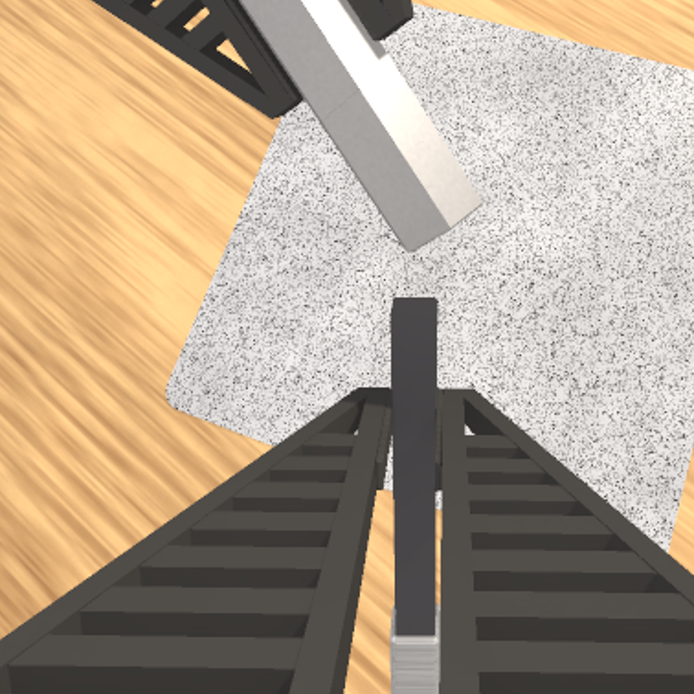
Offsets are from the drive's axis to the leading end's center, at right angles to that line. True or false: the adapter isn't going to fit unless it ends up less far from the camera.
True
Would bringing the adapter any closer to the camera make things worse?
No
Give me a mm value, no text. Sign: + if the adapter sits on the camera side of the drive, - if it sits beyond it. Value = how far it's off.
-9.0
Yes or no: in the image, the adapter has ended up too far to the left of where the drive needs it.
No
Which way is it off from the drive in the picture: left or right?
Right
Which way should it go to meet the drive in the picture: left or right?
Left
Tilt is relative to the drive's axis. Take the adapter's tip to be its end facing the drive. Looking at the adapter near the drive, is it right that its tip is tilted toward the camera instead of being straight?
Yes
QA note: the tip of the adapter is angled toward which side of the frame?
Right
